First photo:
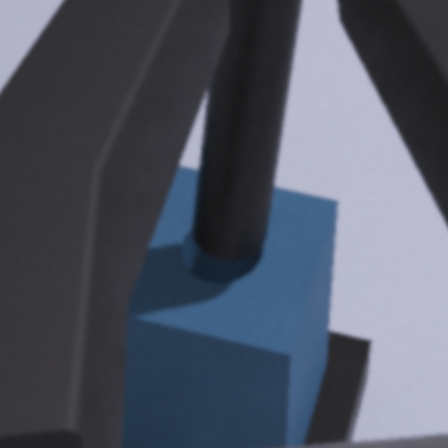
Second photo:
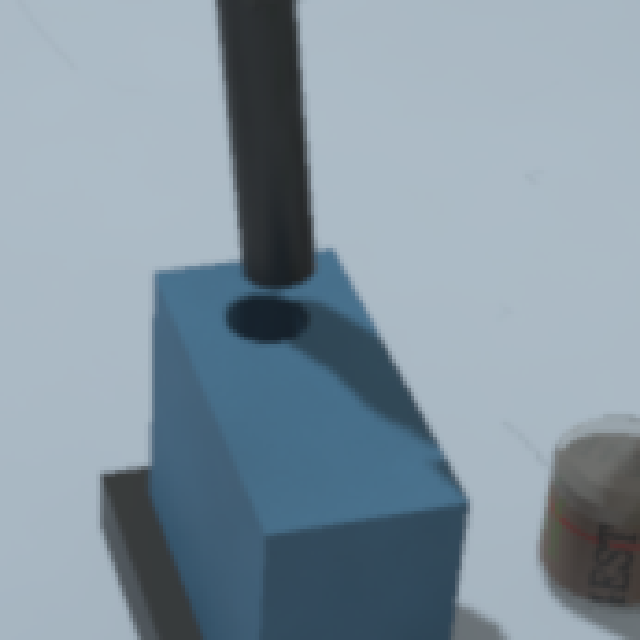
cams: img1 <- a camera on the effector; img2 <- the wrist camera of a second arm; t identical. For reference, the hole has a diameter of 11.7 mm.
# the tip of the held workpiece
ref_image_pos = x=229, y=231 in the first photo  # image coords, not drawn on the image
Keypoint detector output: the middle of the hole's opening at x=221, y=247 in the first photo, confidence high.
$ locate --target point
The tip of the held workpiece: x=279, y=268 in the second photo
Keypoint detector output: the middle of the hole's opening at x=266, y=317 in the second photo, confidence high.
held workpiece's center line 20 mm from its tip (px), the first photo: x=243, y=125
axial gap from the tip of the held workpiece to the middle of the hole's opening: 6.9 mm
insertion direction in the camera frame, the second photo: [-0.04, 0.79, 0.61]
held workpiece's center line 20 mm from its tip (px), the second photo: x=268, y=144
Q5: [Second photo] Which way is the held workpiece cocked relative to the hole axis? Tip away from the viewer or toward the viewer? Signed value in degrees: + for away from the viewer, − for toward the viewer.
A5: -1
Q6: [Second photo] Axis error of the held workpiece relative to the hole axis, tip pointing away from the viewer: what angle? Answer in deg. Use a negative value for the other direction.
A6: -1
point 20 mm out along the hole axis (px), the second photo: x=273, y=198
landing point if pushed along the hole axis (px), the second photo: x=277, y=307
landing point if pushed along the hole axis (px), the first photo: x=229, y=261
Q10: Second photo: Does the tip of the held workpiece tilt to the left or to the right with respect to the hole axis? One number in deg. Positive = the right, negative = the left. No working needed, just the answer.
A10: 7
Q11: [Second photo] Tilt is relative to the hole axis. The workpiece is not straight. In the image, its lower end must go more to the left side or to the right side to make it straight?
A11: left
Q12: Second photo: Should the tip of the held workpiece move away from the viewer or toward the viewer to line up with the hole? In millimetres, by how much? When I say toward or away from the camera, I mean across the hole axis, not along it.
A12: 2.4 mm toward
